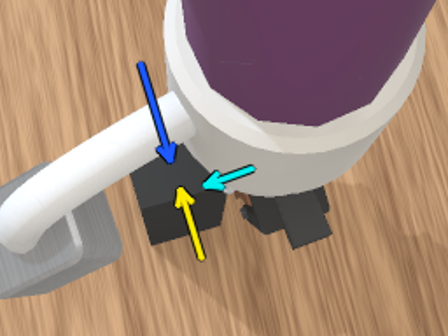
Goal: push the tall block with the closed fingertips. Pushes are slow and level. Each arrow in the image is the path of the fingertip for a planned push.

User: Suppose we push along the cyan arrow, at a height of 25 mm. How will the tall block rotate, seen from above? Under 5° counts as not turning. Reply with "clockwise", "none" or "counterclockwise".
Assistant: none

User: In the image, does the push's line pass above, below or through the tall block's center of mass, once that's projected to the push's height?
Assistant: Through it

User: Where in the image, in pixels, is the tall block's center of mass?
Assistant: [176, 189]

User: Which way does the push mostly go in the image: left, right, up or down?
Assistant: left
